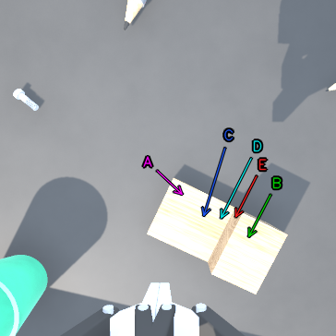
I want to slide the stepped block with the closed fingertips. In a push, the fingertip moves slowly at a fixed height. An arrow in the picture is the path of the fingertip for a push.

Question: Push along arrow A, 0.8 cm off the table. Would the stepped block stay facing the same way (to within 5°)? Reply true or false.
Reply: true
